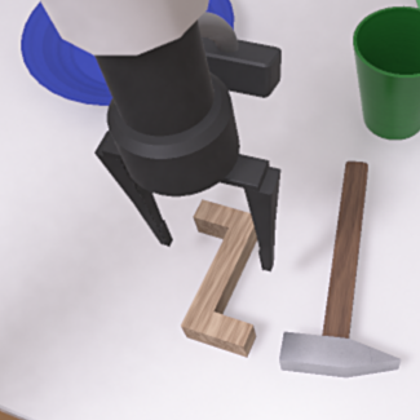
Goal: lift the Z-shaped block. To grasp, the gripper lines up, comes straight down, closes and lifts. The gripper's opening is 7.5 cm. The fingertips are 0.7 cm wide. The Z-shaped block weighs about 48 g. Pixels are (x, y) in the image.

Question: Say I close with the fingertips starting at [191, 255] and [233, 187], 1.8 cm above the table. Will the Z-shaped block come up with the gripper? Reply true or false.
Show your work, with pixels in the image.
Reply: Way in: clear.
The fingers overlap it by 0.6 cm from their tips.
Width at the pads: 1.9 cm
Once gripped, the pads press on it about 5° from head-on.
Weight: about 48 g
Center of mass: [223, 275], 5.5 cm horizontally from the middle of where it's gripped
The pads can hold that.
Answer: true
